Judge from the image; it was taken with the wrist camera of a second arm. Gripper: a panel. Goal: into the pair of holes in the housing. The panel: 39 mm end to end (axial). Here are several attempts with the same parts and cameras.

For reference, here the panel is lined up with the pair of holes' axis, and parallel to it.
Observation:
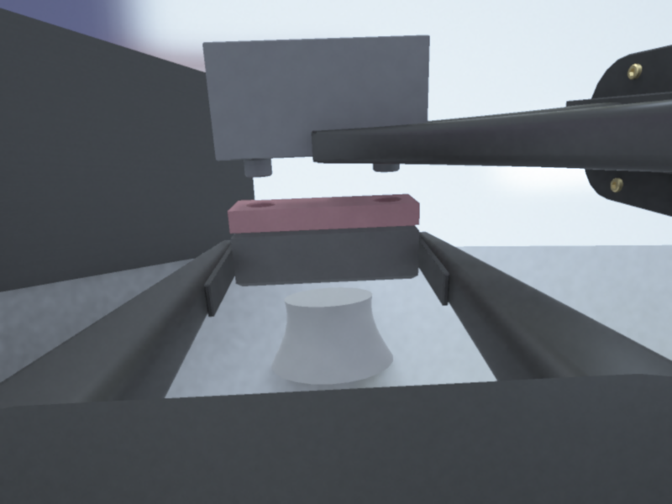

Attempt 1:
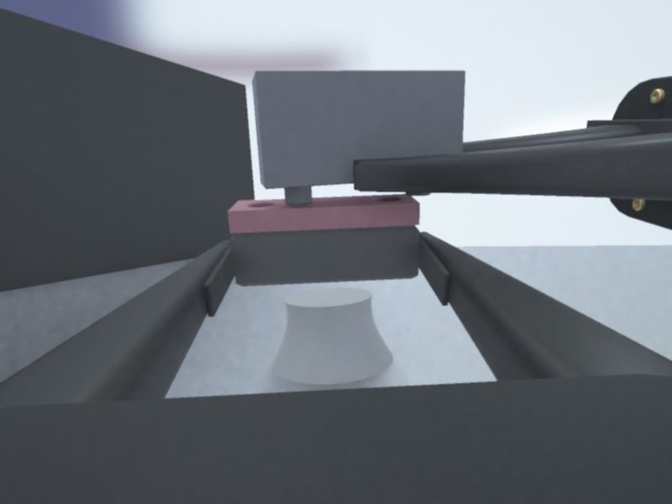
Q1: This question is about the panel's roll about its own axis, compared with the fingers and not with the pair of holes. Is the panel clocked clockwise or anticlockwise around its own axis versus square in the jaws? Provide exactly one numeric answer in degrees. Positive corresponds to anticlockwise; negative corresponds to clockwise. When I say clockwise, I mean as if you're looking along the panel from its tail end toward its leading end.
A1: +12
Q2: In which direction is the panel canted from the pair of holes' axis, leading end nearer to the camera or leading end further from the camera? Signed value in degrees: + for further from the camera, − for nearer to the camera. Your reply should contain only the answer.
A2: -2
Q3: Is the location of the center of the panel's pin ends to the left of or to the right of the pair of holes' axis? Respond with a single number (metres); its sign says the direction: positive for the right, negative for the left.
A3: +0.0122

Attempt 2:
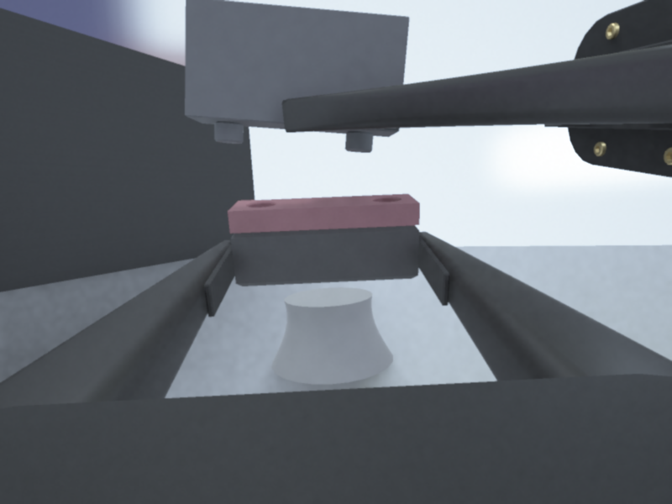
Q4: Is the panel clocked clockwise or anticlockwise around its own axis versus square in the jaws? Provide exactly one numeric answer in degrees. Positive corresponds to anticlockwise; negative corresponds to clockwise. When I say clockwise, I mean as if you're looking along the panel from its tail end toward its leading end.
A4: 0
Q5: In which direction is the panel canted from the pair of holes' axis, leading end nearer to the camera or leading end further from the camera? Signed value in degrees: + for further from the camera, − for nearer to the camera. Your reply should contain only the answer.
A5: -7
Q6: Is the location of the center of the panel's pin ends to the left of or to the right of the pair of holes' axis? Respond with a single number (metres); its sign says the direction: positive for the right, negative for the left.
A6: -0.0088

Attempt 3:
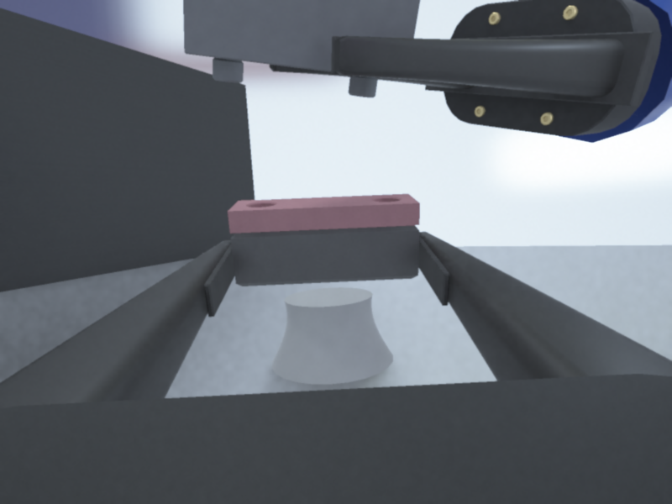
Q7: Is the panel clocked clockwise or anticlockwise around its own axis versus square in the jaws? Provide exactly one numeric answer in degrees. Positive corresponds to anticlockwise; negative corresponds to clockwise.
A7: -26
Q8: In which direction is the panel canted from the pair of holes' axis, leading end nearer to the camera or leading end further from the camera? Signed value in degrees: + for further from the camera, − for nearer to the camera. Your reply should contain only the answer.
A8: +7
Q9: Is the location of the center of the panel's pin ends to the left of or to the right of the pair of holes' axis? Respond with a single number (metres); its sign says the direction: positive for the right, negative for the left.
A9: -0.0068

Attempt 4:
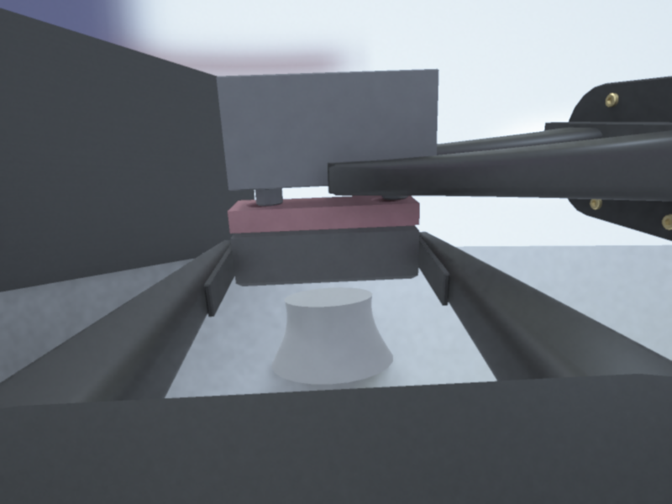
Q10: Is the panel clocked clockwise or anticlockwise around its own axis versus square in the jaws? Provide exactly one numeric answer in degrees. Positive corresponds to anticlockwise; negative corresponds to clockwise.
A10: -5
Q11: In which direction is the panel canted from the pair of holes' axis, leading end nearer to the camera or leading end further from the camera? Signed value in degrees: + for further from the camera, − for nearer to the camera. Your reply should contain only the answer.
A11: -1
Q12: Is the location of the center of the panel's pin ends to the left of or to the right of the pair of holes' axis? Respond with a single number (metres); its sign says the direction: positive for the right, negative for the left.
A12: +0.0029

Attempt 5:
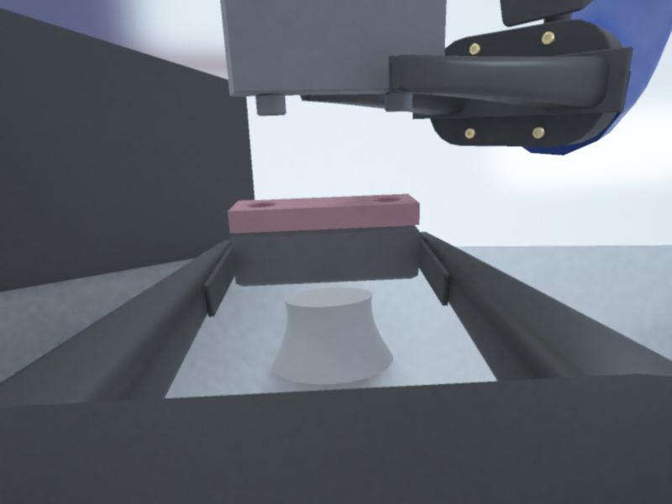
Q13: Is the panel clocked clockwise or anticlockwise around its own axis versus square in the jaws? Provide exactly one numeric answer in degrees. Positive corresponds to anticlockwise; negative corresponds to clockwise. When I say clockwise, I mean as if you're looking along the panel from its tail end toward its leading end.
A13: -29
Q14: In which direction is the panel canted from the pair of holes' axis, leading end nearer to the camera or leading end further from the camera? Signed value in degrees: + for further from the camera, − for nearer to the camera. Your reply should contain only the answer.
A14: 0
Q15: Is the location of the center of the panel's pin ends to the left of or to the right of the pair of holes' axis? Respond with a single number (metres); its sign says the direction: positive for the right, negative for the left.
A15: +0.0055

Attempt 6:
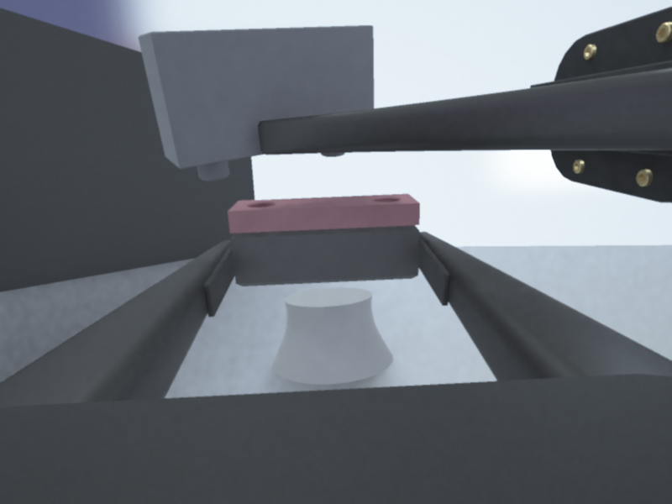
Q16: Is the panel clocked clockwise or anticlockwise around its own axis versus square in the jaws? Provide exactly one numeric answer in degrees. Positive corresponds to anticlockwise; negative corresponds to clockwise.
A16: +29
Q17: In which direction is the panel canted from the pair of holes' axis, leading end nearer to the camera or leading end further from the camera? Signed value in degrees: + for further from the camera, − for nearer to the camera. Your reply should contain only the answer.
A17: +9
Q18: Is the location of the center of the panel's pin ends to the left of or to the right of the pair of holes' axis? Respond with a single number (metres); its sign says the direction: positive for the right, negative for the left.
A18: -0.0143

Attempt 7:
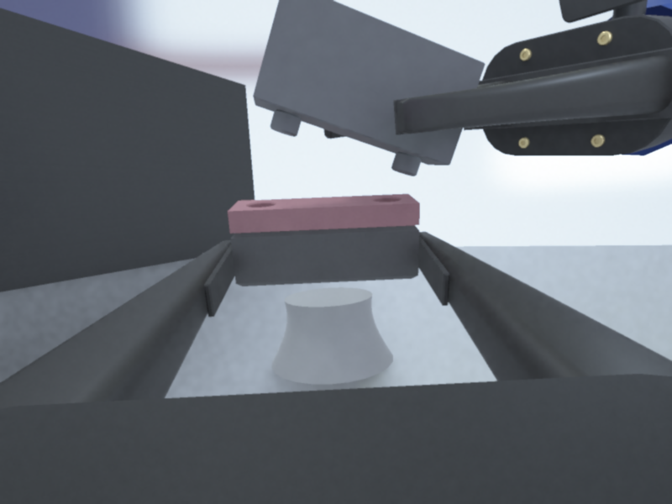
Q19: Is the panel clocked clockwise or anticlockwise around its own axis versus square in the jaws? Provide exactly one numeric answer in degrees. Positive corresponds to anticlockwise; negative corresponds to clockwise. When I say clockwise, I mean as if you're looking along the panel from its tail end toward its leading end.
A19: -25
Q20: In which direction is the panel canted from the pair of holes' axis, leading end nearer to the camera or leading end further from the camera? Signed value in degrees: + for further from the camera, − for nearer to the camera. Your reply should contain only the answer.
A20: -8
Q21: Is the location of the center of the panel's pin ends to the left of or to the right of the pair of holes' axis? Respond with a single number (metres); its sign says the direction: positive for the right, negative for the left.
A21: +0.0074
